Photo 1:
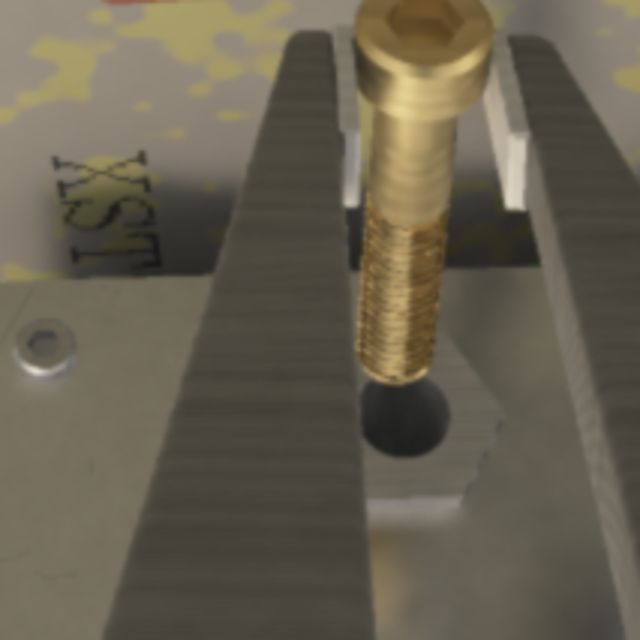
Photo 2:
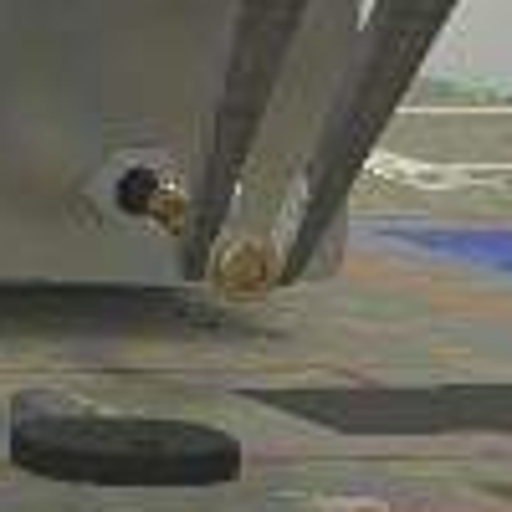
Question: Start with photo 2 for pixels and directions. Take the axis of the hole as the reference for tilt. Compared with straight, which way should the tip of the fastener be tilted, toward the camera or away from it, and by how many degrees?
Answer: Away from the camera, 3°
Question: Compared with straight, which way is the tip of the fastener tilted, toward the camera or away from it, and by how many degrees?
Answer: Toward the camera, 3°
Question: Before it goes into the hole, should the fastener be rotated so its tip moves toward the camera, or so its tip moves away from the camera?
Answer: It should be rotated so its tip moves away from the camera.
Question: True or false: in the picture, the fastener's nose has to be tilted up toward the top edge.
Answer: False
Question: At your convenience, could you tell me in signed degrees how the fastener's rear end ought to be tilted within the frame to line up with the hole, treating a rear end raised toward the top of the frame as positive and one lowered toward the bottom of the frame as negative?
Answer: +8°
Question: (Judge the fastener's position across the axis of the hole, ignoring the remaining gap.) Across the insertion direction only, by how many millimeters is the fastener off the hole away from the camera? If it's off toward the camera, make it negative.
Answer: +1 mm
